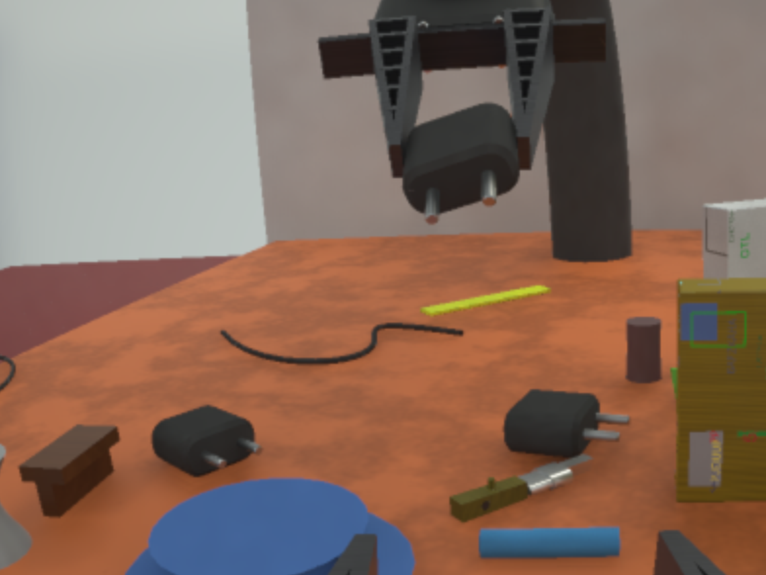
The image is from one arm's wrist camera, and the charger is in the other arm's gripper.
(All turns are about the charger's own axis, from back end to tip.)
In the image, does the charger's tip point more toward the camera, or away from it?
toward

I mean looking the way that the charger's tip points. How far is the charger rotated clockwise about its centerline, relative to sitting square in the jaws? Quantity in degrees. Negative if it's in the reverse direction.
+16.7

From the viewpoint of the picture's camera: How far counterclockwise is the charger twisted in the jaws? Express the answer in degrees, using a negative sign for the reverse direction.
+16.7
